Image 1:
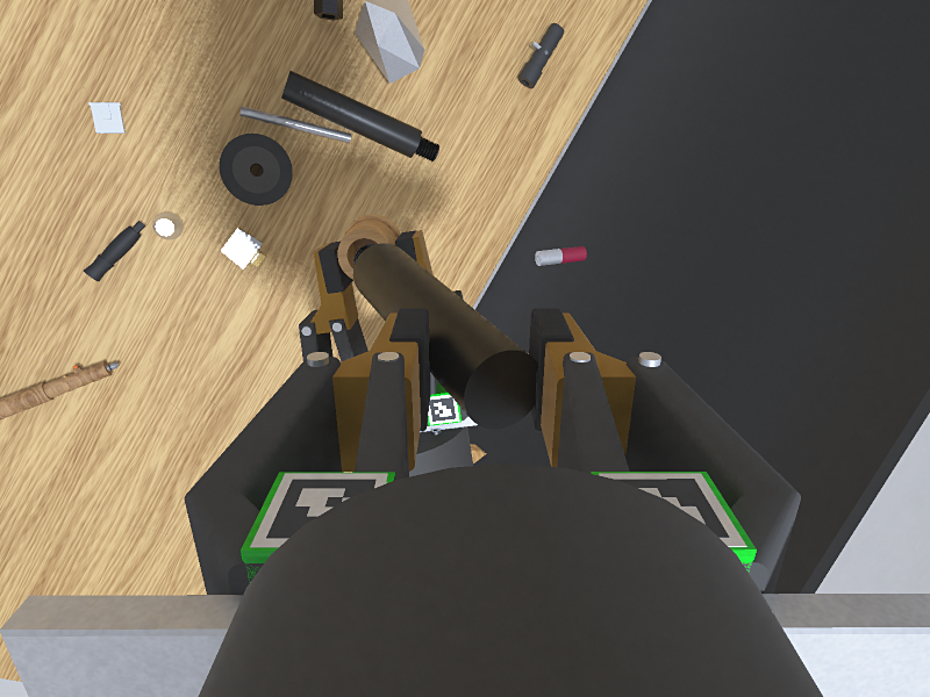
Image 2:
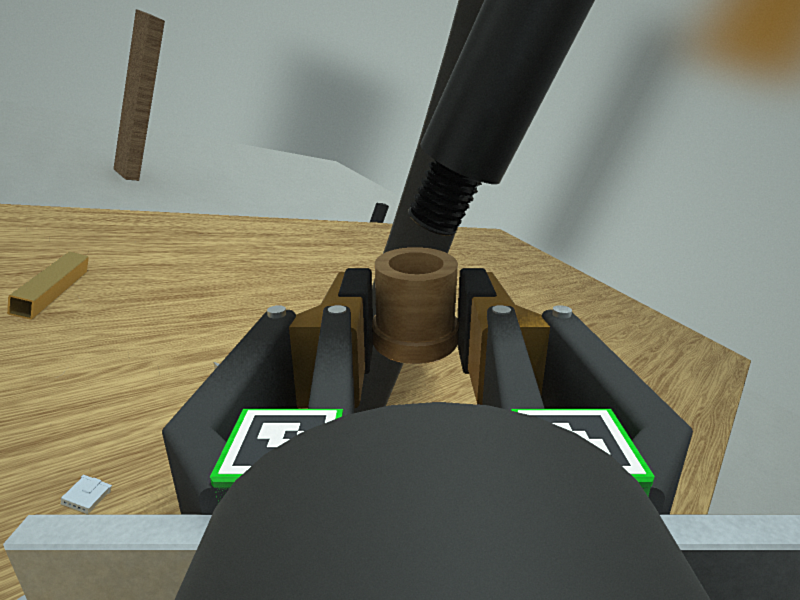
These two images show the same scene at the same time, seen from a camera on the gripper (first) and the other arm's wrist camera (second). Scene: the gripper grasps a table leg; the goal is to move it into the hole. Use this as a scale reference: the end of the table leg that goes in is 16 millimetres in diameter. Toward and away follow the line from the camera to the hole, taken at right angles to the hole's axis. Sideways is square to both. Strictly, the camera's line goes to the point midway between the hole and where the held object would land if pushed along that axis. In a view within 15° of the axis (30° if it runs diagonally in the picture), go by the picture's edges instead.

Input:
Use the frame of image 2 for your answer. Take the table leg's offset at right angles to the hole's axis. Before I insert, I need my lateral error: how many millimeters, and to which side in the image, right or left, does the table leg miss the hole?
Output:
4.4 mm, right
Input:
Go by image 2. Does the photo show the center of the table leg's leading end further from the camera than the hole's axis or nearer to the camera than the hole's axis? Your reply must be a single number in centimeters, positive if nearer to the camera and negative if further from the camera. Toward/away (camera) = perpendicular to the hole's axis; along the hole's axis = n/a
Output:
-0.08
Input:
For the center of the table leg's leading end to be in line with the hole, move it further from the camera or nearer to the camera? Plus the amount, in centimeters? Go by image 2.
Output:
nearer, 0.08 cm
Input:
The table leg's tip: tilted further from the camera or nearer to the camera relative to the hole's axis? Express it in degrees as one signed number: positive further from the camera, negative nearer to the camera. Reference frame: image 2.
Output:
3
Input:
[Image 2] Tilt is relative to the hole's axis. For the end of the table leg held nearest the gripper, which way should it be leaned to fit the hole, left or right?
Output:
left
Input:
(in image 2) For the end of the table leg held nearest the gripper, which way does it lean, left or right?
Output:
right
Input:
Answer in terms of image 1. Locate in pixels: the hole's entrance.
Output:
(365, 256)
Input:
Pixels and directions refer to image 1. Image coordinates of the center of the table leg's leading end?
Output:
(370, 261)
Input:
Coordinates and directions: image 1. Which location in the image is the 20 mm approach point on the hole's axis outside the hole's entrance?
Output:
(358, 268)
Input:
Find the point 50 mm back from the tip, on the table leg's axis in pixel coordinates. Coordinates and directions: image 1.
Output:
(406, 295)
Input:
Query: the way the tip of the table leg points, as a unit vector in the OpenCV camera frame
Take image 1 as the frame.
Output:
[-0.40, -0.37, 0.84]
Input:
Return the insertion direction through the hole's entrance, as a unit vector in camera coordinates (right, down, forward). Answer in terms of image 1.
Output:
[-0.01, -0.40, 0.92]
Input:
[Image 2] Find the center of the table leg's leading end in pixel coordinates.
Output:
(431, 222)
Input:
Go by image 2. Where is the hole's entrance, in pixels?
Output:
(416, 262)
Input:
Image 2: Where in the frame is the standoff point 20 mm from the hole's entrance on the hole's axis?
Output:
(417, 198)
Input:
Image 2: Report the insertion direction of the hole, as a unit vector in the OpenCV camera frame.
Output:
[0.00, 0.89, 0.46]
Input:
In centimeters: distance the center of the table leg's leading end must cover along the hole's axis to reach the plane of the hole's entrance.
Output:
1.26 cm
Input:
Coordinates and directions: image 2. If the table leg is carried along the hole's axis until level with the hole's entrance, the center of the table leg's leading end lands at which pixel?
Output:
(430, 262)
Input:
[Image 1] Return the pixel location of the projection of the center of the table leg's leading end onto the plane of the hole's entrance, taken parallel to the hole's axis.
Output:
(374, 253)
